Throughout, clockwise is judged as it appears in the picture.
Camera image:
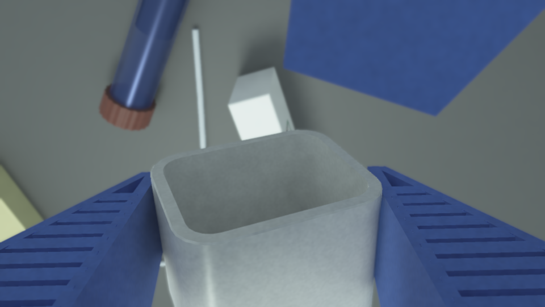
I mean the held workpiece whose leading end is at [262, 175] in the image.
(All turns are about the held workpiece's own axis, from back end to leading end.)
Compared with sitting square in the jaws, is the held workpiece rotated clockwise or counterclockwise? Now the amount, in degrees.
22 degrees counterclockwise
